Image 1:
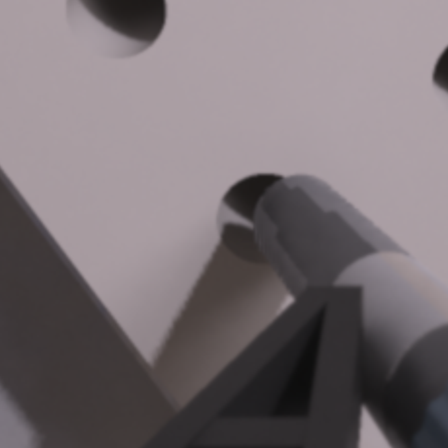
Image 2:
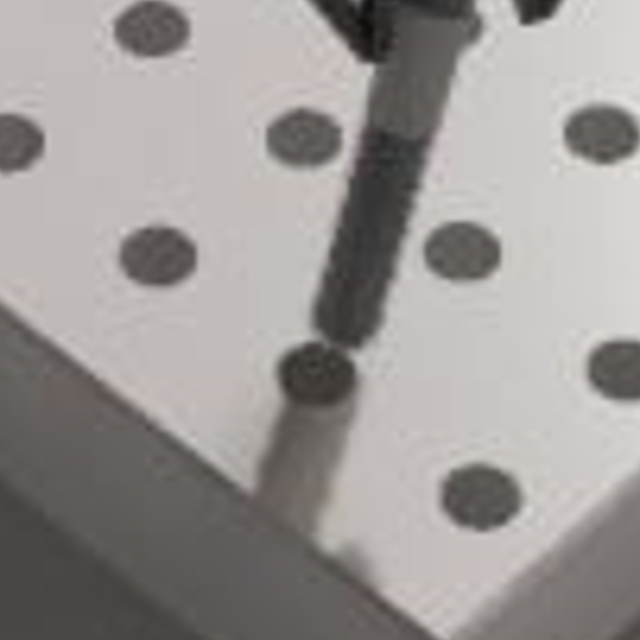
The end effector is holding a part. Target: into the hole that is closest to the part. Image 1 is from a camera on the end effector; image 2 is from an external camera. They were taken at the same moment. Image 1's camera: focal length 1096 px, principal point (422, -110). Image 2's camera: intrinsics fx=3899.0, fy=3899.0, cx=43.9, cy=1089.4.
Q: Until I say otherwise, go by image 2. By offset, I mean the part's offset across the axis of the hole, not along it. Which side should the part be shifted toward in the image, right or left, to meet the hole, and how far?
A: Left, 3 mm
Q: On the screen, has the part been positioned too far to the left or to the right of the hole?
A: It has been positioned too far to the right.
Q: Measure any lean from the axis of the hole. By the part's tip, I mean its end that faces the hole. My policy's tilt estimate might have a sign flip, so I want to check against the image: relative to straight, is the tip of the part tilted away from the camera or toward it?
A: The tip is tilted toward the camera.
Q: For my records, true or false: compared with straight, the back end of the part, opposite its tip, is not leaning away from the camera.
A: False
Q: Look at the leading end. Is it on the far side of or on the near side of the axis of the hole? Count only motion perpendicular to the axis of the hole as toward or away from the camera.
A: Far side
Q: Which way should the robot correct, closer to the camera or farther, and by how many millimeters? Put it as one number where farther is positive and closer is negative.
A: -3 mm
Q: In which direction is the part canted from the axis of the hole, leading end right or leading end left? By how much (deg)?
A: Left, 9°
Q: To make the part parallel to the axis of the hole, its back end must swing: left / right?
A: Left
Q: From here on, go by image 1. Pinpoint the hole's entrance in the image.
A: (264, 218)
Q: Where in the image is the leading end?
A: (296, 218)
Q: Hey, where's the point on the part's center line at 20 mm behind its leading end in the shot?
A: (347, 276)
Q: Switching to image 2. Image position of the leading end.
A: (341, 335)
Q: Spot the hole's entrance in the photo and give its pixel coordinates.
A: (316, 374)
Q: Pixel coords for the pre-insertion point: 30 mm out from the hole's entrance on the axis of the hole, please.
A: (329, 198)
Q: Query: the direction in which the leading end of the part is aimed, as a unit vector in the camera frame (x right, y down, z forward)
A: [-0.17, 0.65, 0.74]
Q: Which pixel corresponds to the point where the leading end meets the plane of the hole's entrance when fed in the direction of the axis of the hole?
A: (339, 357)
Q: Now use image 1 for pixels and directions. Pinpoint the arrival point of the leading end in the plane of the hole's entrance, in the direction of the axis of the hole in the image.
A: (297, 200)
